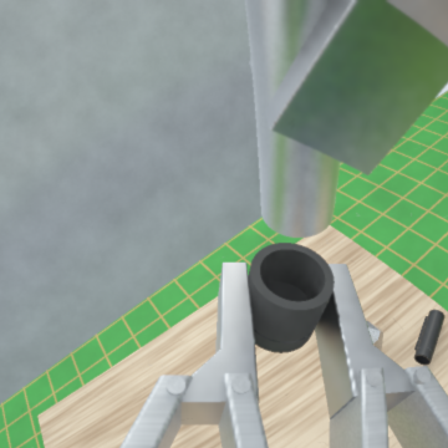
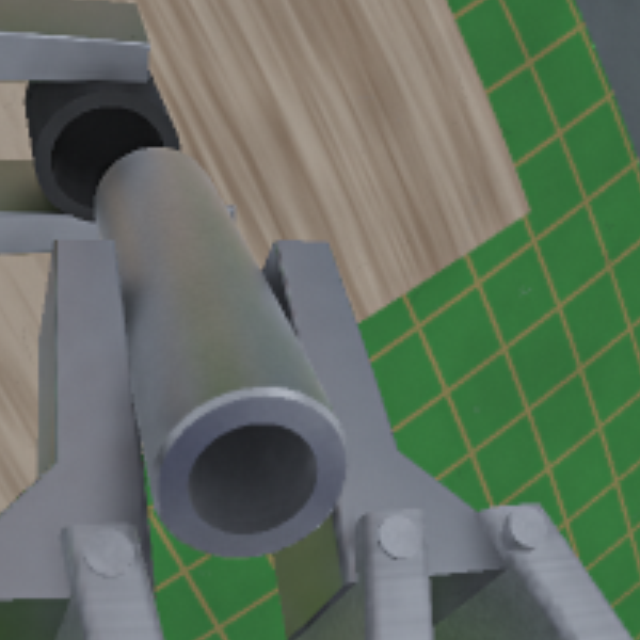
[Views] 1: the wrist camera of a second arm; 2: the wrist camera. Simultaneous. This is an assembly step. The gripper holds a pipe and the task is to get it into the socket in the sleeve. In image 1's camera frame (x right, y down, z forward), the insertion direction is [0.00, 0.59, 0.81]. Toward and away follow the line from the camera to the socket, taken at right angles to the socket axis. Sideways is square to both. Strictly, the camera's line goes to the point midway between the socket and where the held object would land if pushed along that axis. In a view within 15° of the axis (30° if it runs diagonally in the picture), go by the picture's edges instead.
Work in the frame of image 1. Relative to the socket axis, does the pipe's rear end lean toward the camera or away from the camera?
toward
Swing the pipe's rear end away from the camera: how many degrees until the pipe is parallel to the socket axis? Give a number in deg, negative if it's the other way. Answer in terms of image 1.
7
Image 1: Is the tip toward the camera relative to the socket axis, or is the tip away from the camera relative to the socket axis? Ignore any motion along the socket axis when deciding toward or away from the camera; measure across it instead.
away
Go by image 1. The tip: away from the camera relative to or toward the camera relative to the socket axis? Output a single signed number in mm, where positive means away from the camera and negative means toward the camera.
3
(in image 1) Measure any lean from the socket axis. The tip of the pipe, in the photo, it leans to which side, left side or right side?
right
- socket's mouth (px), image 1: (293, 274)
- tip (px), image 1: (297, 210)
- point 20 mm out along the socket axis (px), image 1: (309, 221)
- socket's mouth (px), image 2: (108, 159)
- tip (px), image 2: (155, 206)
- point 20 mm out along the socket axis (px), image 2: (126, 221)
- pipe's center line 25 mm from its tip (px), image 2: (180, 274)
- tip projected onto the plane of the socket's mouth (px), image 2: (134, 146)
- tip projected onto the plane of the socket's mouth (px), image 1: (283, 262)
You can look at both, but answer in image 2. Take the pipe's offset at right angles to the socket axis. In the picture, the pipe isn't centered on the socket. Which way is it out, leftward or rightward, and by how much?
Rightward, 5 mm
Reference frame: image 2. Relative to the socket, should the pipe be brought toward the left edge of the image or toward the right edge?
It should be brought toward the left edge.
